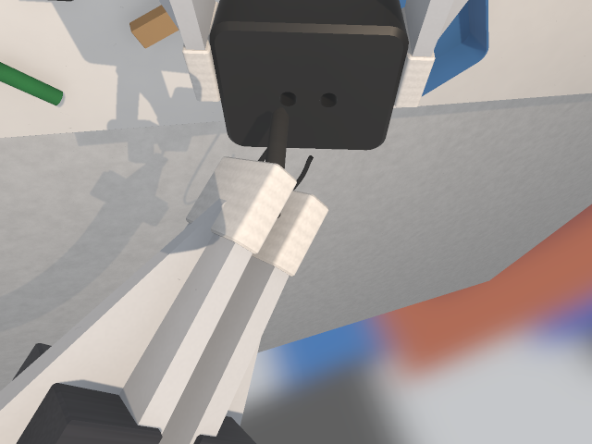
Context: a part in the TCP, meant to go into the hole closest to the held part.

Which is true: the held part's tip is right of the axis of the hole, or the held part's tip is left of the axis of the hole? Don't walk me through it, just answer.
Left
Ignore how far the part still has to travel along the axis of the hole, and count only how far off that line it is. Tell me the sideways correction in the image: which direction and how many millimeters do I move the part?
Right, 1.8 mm
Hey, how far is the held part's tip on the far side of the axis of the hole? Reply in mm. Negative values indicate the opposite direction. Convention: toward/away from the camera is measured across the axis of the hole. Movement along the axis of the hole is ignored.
-2.8
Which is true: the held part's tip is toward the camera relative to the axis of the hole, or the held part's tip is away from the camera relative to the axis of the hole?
Toward
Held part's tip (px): (280, 110)
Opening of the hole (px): (288, 99)
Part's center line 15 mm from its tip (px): (276, 149)
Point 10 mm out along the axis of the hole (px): (286, 122)
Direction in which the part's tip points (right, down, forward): [0.03, -0.82, 0.57]
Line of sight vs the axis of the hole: 39°
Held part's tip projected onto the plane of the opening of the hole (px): (282, 90)
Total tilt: 1°
